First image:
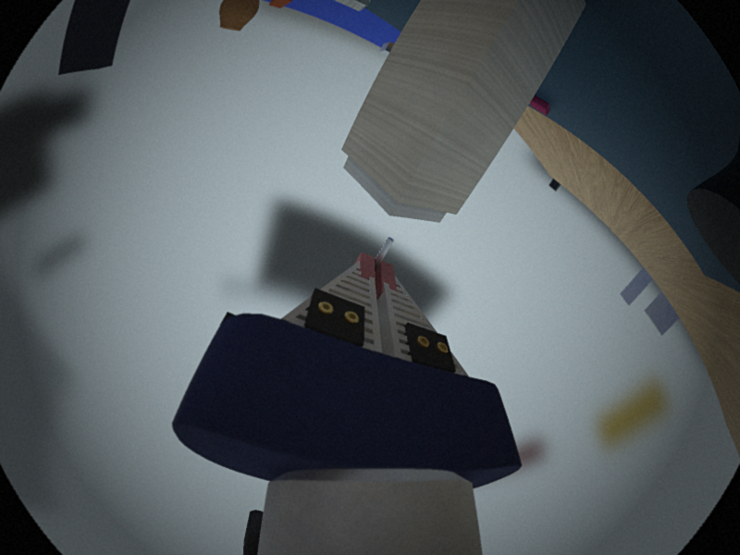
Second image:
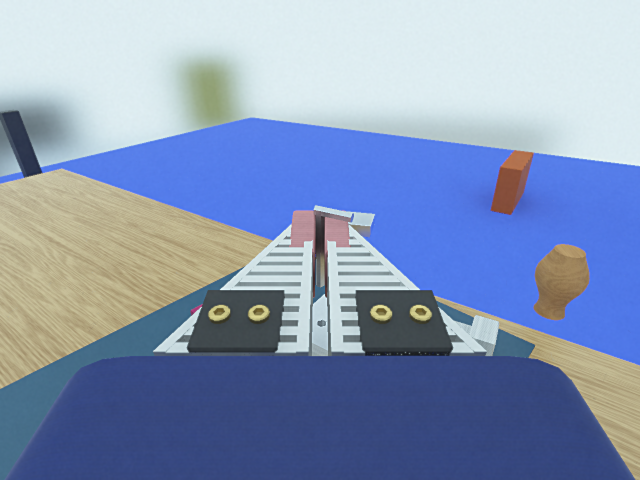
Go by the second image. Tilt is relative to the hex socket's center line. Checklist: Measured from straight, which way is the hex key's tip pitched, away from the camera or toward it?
The tip is pitched 6° away from the camera.
